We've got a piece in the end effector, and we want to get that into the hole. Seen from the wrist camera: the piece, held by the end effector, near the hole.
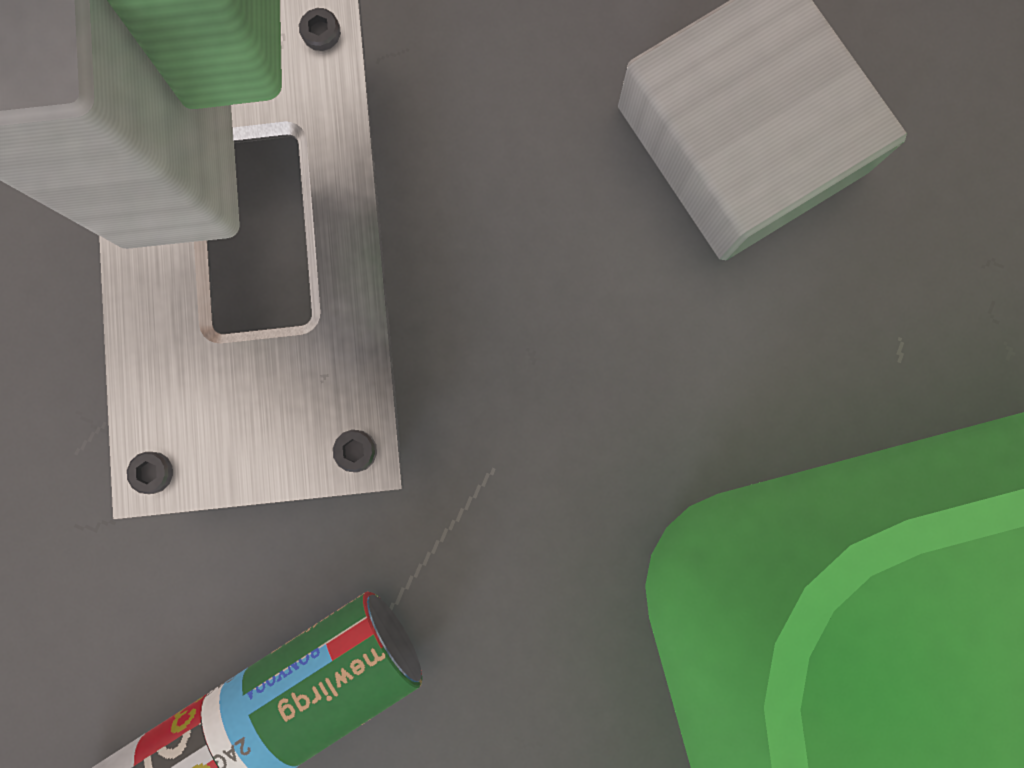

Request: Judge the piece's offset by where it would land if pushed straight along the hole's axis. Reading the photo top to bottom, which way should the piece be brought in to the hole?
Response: Toward the bottom
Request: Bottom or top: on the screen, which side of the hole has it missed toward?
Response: top
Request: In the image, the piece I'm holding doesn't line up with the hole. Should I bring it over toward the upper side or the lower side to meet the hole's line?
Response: lower
